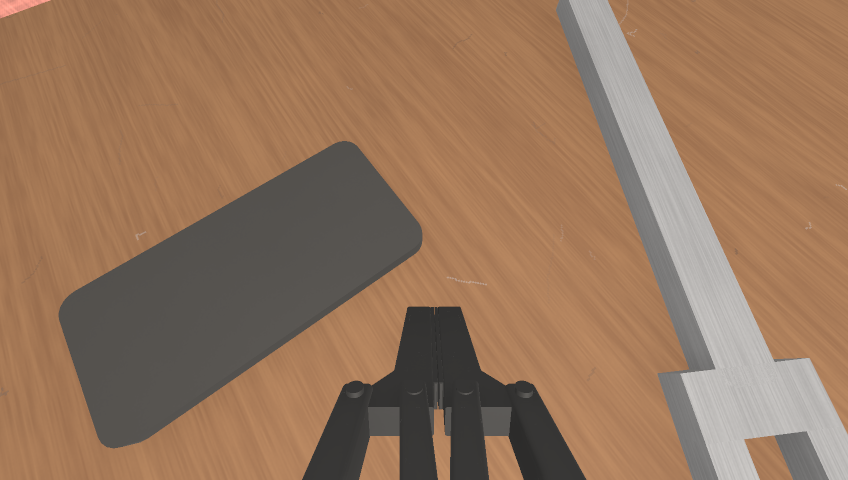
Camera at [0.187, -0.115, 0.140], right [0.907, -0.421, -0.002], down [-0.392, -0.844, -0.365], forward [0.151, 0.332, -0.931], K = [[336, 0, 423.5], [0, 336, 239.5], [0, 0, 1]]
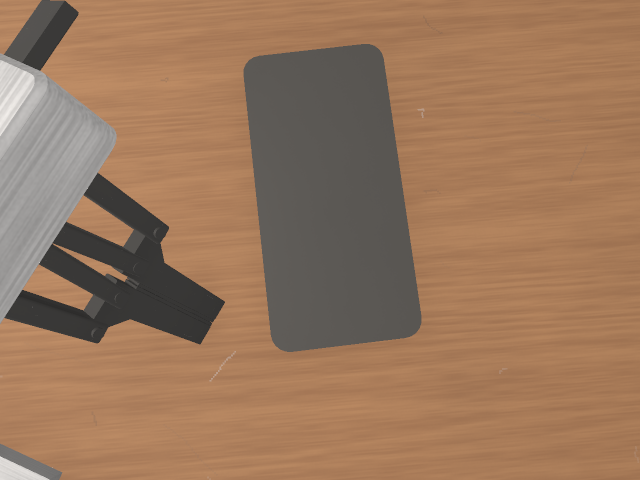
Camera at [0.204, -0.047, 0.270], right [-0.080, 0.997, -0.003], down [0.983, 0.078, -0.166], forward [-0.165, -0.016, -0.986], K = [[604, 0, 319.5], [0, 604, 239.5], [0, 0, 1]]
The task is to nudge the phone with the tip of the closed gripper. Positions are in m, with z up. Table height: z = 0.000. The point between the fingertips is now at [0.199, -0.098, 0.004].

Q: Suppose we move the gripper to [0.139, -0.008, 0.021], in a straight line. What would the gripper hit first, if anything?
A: The phone

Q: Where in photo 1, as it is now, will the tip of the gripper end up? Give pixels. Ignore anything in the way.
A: [212, 172]
